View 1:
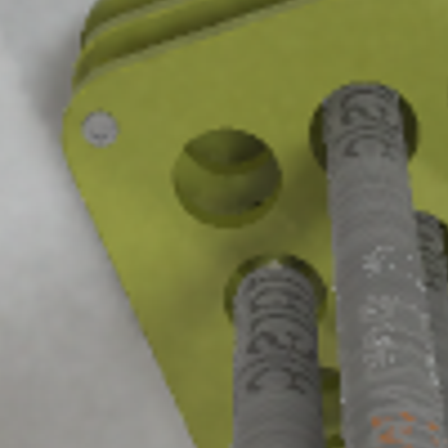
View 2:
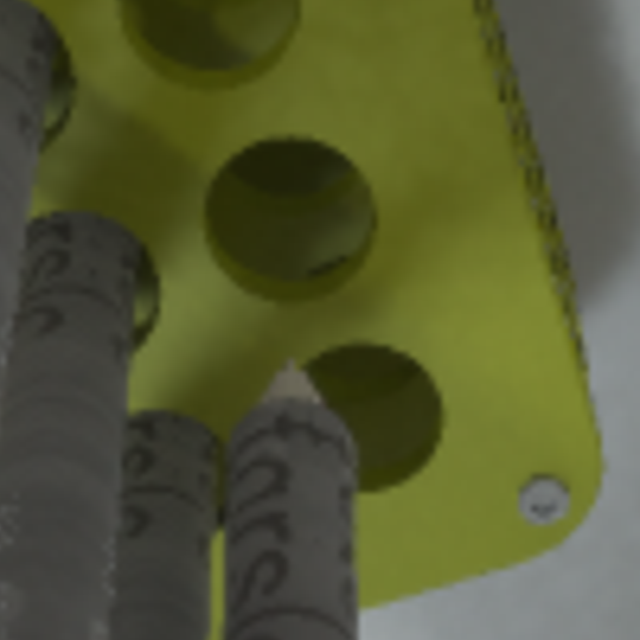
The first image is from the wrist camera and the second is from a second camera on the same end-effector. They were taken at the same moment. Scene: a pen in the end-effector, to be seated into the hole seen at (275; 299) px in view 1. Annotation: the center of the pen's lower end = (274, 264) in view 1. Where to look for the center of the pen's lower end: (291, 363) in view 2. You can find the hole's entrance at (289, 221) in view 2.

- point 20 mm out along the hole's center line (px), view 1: (276, 386)
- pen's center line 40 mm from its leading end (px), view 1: (277, 424)
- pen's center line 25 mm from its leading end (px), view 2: (290, 576)
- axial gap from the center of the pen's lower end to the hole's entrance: 6.0 mm
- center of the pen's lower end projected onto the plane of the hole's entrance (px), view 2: (291, 324)
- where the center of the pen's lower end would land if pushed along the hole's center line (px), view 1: (274, 240)
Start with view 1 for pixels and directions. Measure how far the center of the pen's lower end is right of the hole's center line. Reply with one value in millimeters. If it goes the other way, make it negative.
-0.1
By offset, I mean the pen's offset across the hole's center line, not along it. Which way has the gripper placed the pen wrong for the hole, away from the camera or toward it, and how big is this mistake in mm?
Toward the camera, 7.8 mm.
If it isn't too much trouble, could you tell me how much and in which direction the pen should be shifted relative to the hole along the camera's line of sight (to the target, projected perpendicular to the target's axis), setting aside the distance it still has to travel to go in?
7.8 mm away from the camera
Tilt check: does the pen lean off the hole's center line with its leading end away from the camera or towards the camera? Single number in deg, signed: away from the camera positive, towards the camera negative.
5
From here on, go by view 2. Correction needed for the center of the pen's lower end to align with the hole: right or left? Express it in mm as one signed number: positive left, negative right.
0.1
